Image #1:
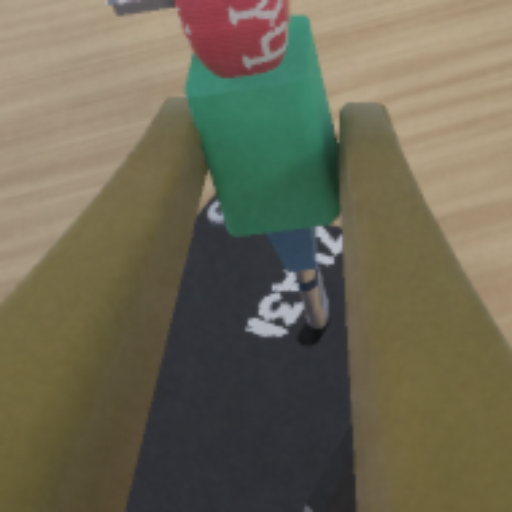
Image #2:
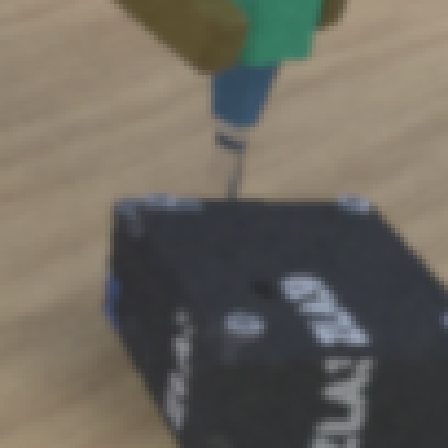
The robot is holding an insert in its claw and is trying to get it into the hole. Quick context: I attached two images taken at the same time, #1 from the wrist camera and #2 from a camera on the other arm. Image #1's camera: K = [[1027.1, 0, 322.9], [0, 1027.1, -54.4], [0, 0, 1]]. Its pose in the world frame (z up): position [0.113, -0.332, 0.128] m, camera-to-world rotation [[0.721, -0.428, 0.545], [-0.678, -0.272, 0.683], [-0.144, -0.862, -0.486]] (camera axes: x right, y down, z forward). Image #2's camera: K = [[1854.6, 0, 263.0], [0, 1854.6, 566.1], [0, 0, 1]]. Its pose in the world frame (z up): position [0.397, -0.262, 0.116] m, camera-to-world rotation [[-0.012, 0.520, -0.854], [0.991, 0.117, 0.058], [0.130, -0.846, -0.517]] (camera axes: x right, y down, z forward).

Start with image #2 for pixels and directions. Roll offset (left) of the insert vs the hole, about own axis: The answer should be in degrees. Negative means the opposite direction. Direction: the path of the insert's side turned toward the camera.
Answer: -28

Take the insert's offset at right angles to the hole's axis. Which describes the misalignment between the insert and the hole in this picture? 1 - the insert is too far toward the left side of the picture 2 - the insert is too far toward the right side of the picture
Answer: 1

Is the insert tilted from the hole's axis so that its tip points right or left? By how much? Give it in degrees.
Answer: Left, 3°

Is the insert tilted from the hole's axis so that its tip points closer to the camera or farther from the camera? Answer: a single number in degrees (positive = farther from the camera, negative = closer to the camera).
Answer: -1

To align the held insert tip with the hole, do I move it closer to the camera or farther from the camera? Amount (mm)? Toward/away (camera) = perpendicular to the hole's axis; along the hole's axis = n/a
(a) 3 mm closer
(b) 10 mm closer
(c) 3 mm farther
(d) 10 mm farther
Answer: a

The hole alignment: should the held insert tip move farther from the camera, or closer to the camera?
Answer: Closer
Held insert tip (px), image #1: (318, 312)
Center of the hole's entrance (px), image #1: (314, 328)
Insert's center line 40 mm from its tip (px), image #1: (244, 37)
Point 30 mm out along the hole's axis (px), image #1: (276, 156)
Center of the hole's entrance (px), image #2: (263, 289)
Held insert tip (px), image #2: (221, 191)
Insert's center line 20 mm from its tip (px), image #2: (248, 42)
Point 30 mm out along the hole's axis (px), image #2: (294, 69)
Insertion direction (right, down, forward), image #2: [-0.13, 0.85, 0.52]
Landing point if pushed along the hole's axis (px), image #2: (211, 272)
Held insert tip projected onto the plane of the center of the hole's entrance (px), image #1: (331, 376)

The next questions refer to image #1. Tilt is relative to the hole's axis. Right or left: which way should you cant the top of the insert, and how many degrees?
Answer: Right, 2 degrees

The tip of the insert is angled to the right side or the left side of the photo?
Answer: It is angled to the right side.

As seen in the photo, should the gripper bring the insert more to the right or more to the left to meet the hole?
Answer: It should bring it more to the left.

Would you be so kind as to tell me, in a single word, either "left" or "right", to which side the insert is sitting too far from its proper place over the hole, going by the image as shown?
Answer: right
